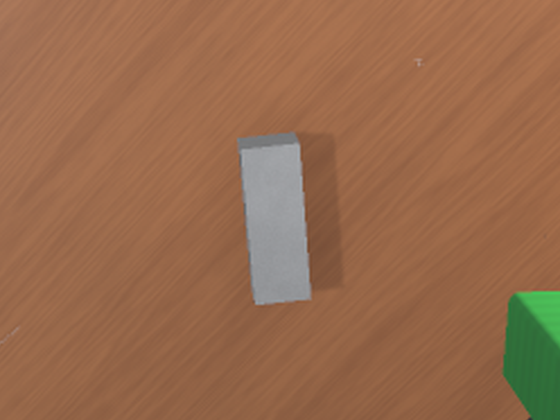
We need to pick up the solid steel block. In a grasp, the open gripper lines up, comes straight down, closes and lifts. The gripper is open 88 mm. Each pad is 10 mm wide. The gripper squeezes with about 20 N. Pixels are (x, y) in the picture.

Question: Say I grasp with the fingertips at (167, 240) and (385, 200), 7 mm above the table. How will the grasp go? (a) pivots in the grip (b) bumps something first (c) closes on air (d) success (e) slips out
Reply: d
